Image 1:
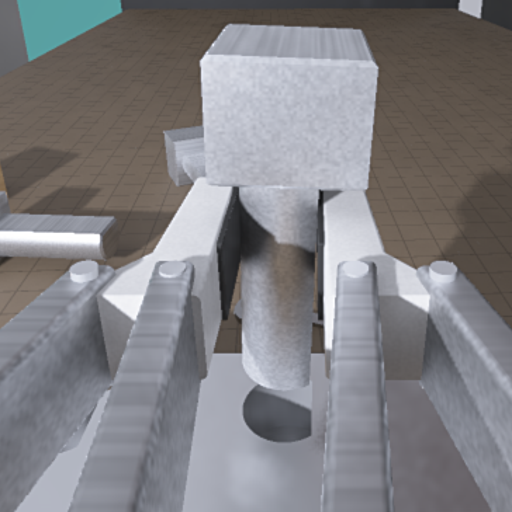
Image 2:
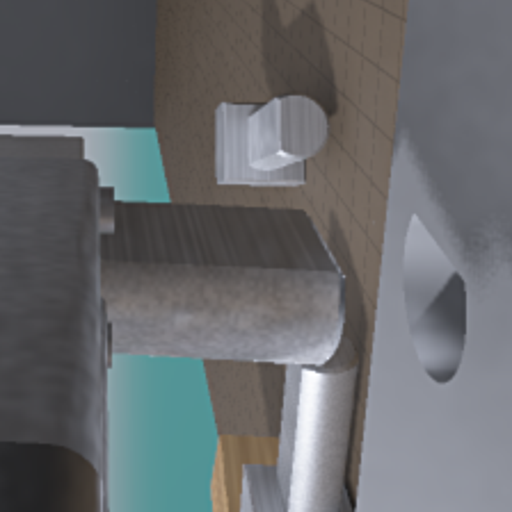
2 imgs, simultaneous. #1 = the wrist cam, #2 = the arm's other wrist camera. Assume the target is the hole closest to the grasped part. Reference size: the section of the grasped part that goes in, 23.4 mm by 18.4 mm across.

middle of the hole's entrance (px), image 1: (286,406)
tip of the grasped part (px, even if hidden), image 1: (285,361)
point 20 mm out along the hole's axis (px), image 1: (284,350)
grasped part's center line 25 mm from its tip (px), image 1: (287,287)
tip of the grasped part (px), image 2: (322,280)
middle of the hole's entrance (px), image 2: (432,291)
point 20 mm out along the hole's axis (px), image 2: (287,285)
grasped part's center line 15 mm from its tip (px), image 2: (218,275)
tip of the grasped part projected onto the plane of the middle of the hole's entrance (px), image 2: (426,284)
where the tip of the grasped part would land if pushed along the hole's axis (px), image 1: (286,401)

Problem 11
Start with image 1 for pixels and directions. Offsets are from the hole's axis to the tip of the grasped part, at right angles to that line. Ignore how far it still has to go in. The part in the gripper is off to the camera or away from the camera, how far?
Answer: Away from the camera, 2.1 mm.

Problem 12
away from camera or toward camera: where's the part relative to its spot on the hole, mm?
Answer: away from camera, 2.1 mm

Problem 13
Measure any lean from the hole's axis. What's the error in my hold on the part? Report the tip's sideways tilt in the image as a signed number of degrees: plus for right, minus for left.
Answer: -2°

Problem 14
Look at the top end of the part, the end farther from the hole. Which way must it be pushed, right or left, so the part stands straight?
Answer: Left

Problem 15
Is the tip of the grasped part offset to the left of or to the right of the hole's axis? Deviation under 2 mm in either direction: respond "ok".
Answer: ok

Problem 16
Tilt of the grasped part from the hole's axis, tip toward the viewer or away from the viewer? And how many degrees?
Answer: 2 deg away

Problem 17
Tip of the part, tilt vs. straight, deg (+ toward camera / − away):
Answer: -2°

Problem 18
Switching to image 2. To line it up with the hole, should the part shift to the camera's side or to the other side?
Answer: the camera's side

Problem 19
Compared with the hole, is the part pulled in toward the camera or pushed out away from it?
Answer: Pushed out
